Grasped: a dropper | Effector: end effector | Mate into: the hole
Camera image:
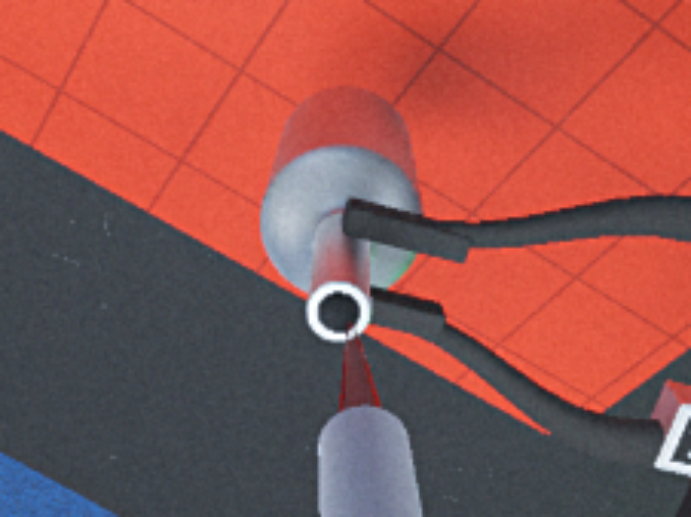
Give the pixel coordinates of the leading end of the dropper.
(351, 326)

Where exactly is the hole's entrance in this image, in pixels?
(338, 312)

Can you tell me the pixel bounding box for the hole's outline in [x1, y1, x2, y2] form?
[316, 291, 361, 333]

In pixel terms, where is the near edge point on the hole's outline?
(339, 290)

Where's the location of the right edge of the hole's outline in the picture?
(361, 313)

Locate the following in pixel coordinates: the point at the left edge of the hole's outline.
(315, 311)

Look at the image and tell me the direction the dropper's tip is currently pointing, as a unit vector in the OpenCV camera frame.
[-0.07, -0.37, 0.93]

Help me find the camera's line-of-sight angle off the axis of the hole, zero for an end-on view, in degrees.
22.0°

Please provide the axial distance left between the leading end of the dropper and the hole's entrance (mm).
10.9 mm

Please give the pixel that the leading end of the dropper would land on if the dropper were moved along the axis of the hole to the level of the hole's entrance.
(351, 304)

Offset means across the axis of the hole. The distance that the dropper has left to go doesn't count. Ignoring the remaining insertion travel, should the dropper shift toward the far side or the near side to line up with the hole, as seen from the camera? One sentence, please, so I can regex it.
It should shift toward the far side.

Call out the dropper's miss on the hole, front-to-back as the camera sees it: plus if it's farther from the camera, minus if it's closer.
-1.7 mm

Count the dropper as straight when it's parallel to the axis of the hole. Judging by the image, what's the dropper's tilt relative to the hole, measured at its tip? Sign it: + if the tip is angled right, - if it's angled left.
-2.7°

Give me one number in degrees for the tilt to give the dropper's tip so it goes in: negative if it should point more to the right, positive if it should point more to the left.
-2.7°
